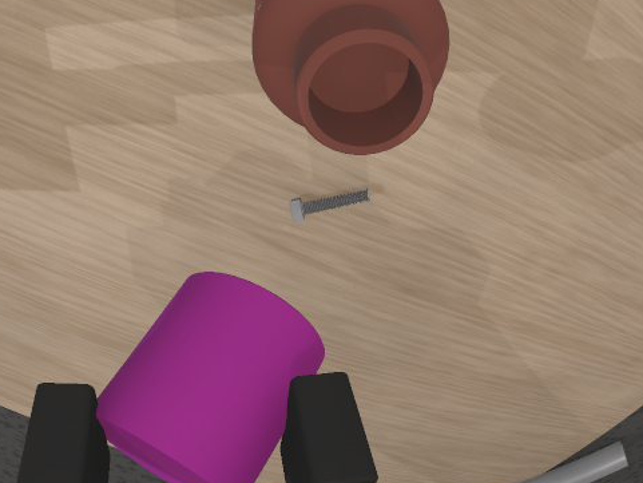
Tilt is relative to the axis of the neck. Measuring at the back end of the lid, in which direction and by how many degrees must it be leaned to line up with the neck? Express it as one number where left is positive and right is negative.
-26°
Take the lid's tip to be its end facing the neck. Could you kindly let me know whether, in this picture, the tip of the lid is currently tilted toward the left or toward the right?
The tip is tilted toward the right.
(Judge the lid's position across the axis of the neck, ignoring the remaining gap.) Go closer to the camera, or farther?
Closer.
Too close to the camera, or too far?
Too far.
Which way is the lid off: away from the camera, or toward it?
away
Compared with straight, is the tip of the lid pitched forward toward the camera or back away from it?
The tip is pitched forward toward the camera.
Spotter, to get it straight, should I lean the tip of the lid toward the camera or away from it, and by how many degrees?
Away from the camera, 8°
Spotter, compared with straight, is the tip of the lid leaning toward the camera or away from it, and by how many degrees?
Toward the camera, 8°
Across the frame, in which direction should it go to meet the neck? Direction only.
right
